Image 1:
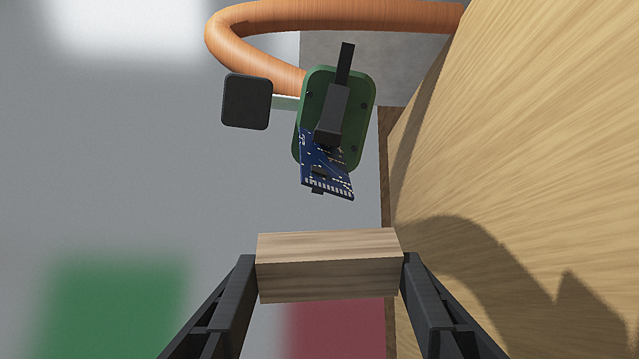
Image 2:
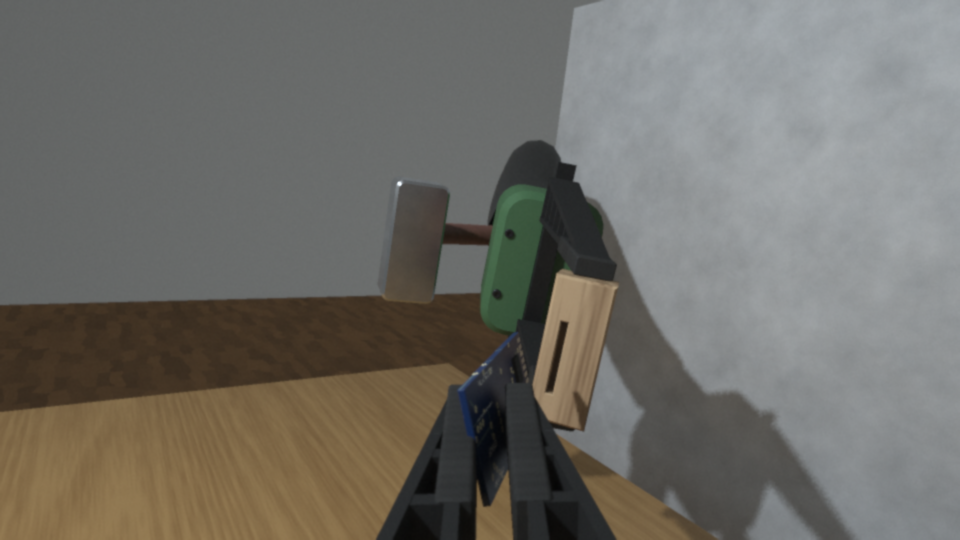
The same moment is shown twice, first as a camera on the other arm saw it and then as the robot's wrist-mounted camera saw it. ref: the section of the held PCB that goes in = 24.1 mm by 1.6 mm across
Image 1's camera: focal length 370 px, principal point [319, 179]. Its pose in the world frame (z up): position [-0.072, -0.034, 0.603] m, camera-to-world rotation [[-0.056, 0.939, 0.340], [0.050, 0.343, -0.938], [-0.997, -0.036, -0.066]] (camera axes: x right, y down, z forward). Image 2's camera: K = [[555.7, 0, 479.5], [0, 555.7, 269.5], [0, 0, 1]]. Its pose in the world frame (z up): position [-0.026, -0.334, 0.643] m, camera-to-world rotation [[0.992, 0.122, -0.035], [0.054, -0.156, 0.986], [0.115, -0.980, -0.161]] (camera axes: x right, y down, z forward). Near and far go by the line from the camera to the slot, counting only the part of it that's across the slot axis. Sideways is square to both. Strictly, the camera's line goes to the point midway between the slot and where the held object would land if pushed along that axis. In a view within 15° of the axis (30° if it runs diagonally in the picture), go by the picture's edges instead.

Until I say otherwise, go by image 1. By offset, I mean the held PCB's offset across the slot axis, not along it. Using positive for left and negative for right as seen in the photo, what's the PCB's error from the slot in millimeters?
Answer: -0.9 mm

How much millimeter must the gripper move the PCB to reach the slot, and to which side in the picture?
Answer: 0.9 mm to the left

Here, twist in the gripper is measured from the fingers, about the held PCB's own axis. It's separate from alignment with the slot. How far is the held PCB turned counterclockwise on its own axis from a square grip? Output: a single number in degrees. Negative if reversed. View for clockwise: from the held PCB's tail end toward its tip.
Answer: 11

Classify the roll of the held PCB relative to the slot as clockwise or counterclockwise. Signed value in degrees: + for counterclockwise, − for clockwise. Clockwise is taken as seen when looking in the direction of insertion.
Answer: 24

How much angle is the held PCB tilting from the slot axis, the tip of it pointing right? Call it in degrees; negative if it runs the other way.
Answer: 0

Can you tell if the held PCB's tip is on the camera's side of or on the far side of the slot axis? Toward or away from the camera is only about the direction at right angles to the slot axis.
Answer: camera's side

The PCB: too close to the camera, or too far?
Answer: Too close

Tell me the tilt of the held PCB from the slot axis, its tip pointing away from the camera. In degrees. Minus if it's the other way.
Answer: 0

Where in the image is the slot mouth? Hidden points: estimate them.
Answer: [333, 240]

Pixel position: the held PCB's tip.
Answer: [328, 191]

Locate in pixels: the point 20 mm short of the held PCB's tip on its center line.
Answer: [324, 167]

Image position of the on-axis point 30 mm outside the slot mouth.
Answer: [326, 195]

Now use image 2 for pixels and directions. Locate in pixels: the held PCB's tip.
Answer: [524, 372]

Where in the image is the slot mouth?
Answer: [556, 358]

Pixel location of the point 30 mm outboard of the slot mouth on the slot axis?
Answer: [543, 385]

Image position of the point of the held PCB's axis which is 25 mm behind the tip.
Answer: [506, 400]

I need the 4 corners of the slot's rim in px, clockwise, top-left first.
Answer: [561, 321], [568, 323], [552, 394], [545, 392]

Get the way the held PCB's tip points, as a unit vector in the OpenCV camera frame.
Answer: [0.26, -0.10, 0.96]

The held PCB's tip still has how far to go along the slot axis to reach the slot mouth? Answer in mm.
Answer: 23.0 mm

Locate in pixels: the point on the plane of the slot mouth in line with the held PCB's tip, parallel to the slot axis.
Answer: [537, 353]

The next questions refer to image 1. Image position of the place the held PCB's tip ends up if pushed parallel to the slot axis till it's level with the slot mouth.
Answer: [333, 227]
